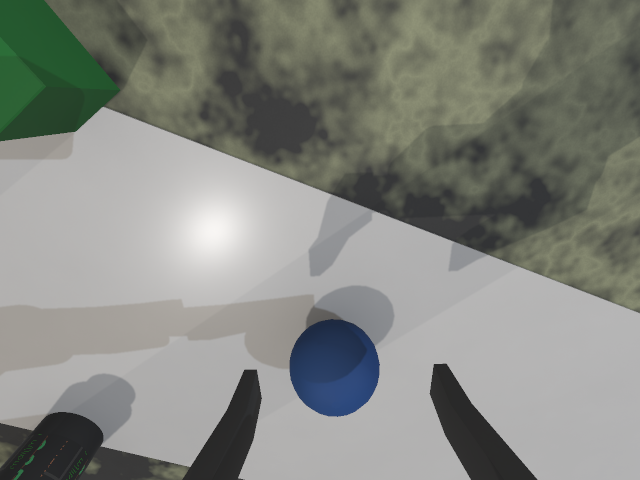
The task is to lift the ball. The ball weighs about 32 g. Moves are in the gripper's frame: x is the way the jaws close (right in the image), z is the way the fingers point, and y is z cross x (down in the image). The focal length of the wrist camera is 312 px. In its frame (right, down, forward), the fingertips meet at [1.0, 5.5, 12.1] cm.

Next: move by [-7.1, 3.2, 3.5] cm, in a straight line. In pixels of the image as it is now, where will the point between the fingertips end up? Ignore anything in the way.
[209, 374]

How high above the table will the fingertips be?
2.3 cm

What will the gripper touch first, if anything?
The ball
